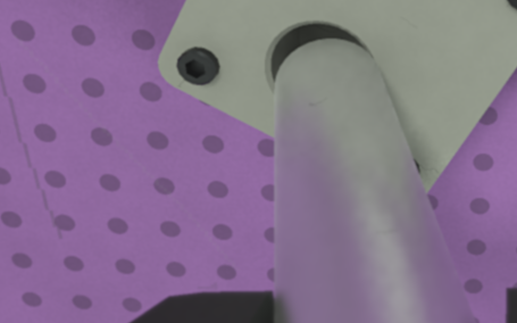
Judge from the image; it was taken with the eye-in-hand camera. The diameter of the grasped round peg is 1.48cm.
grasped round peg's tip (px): (329, 86)
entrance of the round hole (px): (321, 73)
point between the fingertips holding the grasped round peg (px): (391, 309)
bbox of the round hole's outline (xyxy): [269, 25, 372, 118]
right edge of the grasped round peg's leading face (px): (381, 79)
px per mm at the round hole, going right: 6.8
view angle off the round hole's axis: 29°
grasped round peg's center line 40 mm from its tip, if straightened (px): (204, 296)
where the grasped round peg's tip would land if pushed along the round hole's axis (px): (334, 79)
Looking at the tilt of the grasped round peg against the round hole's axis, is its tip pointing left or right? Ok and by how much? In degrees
left, 19°
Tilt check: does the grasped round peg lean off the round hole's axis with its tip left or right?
left
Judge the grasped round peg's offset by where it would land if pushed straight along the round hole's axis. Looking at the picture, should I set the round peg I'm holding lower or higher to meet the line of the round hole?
higher
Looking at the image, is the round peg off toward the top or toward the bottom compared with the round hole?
It's off toward the bottom of the image.
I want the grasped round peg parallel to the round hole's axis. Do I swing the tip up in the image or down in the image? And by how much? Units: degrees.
0°
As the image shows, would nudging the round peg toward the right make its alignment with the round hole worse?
Yes
